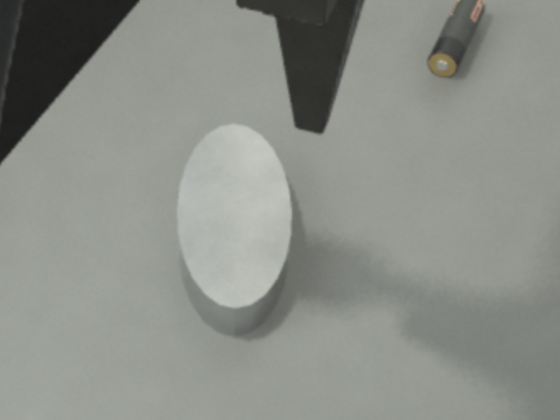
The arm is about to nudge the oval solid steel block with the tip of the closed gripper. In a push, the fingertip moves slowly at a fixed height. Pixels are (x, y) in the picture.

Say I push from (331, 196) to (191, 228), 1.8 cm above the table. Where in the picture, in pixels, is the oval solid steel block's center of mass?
(234, 224)

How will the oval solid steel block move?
It slides along with almost no turn.
